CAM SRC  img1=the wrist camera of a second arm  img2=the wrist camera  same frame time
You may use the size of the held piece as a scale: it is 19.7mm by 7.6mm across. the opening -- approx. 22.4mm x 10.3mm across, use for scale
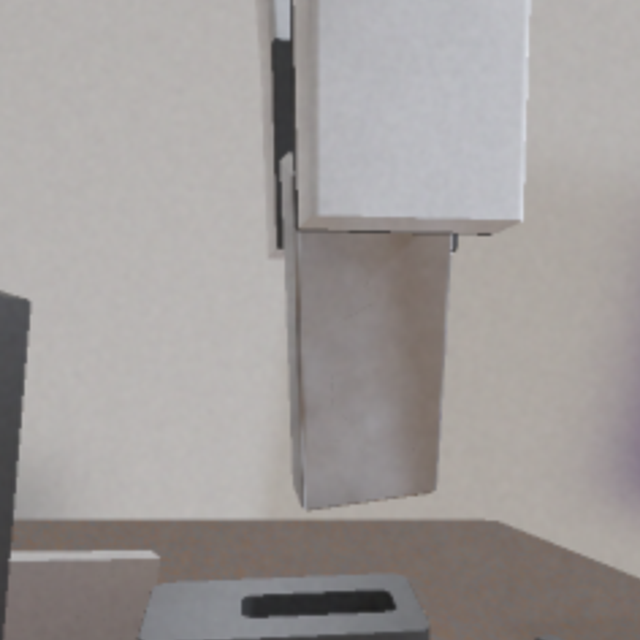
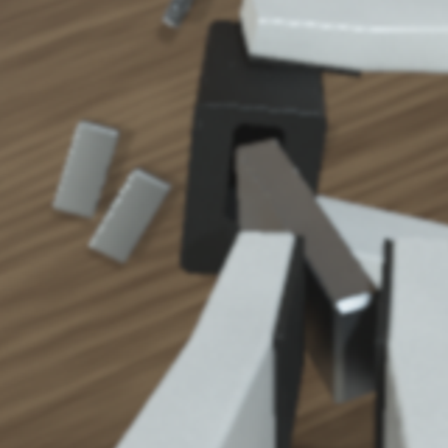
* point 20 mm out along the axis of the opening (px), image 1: [315, 469]
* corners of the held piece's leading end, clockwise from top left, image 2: [239, 148], [270, 141], [273, 222], [243, 229]
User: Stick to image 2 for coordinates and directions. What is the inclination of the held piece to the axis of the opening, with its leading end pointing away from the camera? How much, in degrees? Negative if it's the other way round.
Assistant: -3
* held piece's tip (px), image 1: [364, 491]
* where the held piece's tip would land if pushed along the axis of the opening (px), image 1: [365, 601]
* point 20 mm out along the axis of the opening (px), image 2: [252, 229]
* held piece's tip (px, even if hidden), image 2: [256, 186]
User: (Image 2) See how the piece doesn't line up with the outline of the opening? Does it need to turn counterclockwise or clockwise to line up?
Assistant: clockwise
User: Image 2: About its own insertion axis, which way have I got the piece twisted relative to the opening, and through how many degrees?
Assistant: Counterclockwise, through 9 degrees.
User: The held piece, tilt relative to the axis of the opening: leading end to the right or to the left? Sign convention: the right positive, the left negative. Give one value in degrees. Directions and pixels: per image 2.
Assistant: -20
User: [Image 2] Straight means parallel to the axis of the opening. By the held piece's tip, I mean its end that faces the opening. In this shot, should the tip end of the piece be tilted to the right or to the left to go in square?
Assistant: It should be tilted to the right.
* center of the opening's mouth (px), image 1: [318, 603]
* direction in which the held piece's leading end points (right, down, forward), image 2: [-0.45, -0.43, 0.78]
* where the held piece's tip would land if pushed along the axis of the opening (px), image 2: [258, 143]
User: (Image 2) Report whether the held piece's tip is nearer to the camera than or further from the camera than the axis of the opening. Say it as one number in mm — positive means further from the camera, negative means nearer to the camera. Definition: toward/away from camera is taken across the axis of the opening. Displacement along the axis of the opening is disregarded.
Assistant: -7.0
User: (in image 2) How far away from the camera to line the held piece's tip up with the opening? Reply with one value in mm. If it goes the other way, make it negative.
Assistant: 7.0
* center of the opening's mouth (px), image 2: [254, 174]
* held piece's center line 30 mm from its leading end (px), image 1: [367, 291]
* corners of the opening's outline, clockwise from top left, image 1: [241, 595], [388, 589], [398, 611], [241, 618]
